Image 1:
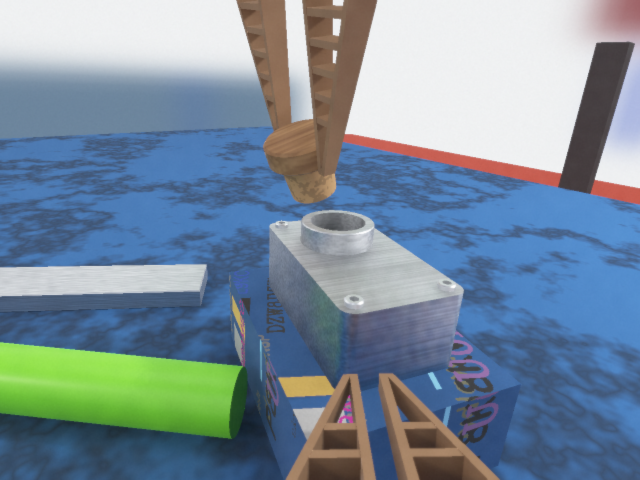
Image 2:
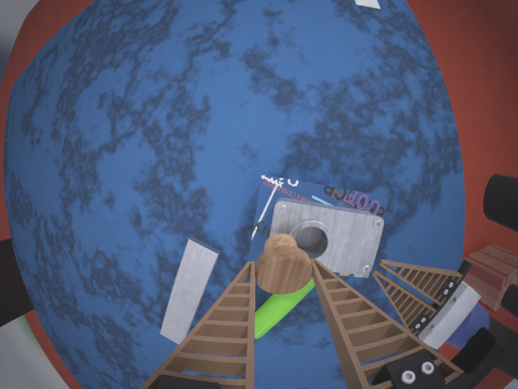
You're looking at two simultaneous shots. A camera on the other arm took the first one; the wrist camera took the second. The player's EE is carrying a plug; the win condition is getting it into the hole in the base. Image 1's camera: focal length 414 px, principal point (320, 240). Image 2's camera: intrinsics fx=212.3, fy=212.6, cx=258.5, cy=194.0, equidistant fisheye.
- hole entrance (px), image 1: (337, 221)
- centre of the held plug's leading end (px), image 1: (314, 190)
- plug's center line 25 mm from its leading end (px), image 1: (300, 138)
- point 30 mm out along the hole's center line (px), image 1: (342, 147)
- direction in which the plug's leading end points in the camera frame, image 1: [0.22, 0.75, 0.62]
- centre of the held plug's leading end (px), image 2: (280, 246)
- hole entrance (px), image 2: (311, 243)
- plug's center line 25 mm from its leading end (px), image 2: (284, 276)
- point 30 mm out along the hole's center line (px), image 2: (317, 260)
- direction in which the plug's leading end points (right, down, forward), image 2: [-0.01, -0.45, 0.90]
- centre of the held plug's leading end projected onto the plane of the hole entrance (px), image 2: (280, 242)
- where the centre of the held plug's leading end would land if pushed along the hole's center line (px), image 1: (313, 207)

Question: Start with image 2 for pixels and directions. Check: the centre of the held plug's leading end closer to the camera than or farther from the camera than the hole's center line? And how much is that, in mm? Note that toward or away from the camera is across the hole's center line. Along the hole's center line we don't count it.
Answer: closer, 4.4 mm

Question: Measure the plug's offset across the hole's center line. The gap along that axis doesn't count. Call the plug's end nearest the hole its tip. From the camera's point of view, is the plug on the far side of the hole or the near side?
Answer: The near side

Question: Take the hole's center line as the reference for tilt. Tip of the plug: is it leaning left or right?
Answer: Left.

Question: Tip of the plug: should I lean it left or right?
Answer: Right.

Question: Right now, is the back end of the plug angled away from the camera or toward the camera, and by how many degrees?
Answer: Away from the camera, 23 degrees

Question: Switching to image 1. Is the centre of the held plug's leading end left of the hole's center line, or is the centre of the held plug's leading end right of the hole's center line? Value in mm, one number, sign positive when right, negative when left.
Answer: -10.8
